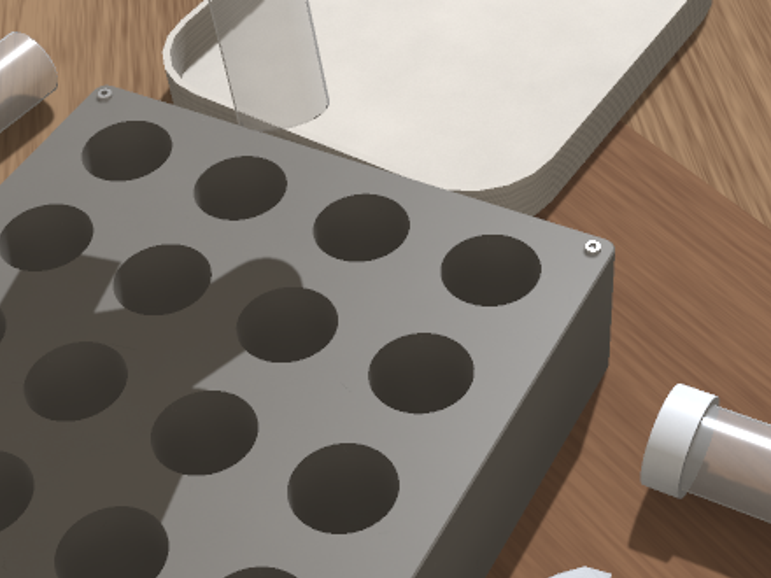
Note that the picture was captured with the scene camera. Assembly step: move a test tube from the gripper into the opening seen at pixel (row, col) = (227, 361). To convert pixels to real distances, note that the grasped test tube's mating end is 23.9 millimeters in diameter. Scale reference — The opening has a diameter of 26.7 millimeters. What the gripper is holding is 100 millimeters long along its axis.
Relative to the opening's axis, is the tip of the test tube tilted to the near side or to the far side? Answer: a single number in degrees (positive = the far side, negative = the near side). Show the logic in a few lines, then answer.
If it were straight, the test tube would be seen about 51° from end-on
It's seen about 71° from end-on
Its top leans 71 - 51 = 20° to the far side, so its tip points to the near side
So: -20
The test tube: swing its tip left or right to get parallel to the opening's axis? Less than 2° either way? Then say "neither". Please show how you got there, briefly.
Tip at [284, 114]
20 mm back along its center line: [267, 38]
If it were straight, that would be at [273, 50]
The difference has a component of 5.0 px left
At about 4.07 px/mm, that's 5.0 / 4.07 = 1.2 mm
Its top leans asin(1.2 / 20) = 3° that way, so its tip points right
So: left
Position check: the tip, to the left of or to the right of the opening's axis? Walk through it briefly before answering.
Tip at [284, 114], opening at [361, 227]
Gap along the axis ≈ 38.2 mm
Pushed straight in, it lands at [303, 223]
Its miss has a component of 56.9 px left
Scale that way ≈ 3.65 px/mm
Offset = 56.9 / 3.65 = 15.6 mm
So: left
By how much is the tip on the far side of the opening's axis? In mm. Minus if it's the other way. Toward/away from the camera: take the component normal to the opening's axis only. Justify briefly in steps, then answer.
Tip at [284, 114], opening at [361, 227]
Gap along the axis ≈ 38.2 mm
Pushed straight in, it lands at [303, 223]
Its miss has a component of 11.6 px to the far side
Scale that way ≈ 2.52 px/mm
Offset = 11.6 / 2.52 = 4.6 mm
So: 4.6
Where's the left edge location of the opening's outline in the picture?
[313, 234]
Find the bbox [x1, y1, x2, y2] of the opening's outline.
[313, 193, 409, 261]
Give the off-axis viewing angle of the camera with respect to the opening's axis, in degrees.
47°
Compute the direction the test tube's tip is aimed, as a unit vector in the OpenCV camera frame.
[0.17, 0.84, 0.52]
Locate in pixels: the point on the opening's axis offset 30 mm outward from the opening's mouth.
[350, 142]
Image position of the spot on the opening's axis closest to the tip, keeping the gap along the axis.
[347, 117]
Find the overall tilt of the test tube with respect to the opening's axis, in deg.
20°
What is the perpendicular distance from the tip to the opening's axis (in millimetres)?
16.2 mm
